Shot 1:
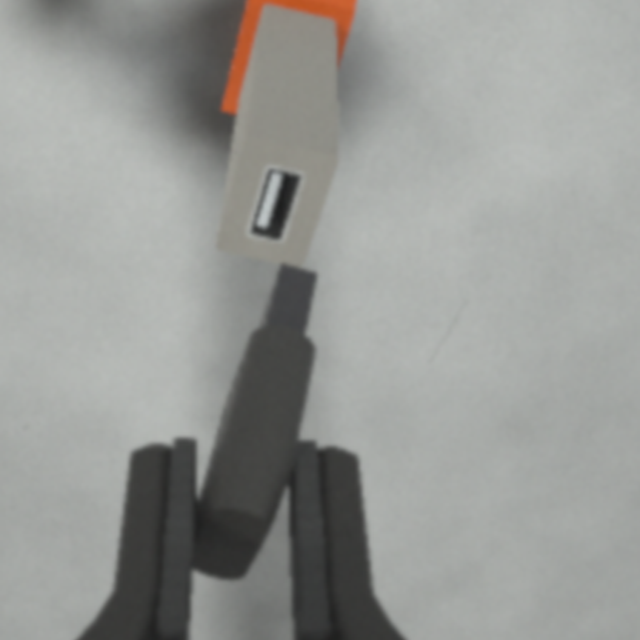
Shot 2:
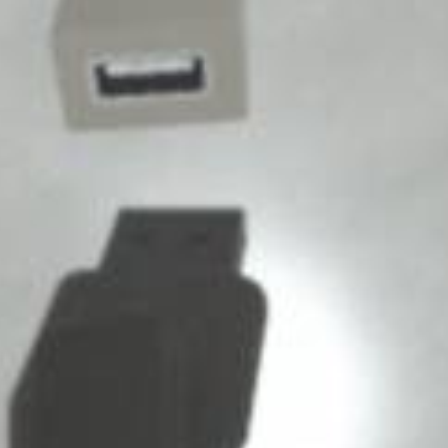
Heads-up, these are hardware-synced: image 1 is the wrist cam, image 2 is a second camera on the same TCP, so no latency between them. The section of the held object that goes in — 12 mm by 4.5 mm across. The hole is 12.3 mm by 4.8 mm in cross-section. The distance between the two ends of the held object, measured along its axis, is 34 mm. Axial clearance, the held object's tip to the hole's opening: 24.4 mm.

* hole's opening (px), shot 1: [275, 205]
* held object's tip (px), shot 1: [287, 299]
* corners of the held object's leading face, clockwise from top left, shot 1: [281, 260], [319, 271], [293, 335], [258, 325]
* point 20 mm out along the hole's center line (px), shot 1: [267, 299]
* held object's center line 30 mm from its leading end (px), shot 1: [235, 513]
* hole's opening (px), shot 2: [149, 77]
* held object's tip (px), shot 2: [183, 225]
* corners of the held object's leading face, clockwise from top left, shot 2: [118, 205], [245, 205], [248, 244], [124, 244]
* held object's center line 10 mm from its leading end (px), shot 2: [166, 287]
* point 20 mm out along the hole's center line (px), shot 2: [136, 186]
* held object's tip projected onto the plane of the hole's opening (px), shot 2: [192, 87]
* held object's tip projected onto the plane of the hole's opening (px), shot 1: [294, 182]
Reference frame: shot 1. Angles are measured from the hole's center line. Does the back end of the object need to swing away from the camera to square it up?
No
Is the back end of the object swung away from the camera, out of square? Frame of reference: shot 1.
Yes
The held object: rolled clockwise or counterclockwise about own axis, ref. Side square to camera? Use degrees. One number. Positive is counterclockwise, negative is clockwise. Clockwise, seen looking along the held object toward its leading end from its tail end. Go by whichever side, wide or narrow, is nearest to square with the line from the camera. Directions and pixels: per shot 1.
-5
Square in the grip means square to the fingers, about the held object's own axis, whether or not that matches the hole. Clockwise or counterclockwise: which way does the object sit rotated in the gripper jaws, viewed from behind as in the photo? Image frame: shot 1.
Clockwise
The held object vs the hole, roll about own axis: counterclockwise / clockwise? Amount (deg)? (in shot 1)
0°
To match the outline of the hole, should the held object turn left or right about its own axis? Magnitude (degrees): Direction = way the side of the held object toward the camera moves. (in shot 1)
0°
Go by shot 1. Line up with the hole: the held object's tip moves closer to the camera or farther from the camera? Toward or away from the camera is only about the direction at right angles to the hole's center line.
farther
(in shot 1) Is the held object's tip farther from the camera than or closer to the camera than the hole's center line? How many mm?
closer, 4 mm
